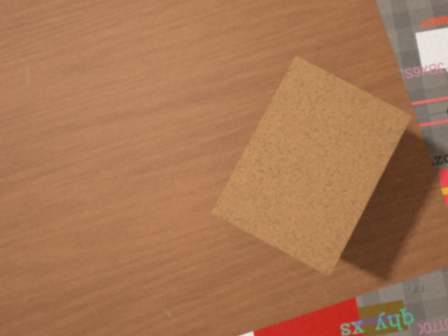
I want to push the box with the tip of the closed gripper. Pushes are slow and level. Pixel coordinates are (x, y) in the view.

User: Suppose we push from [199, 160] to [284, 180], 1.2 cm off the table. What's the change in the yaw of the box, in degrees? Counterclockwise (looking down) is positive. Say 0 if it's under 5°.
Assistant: 17
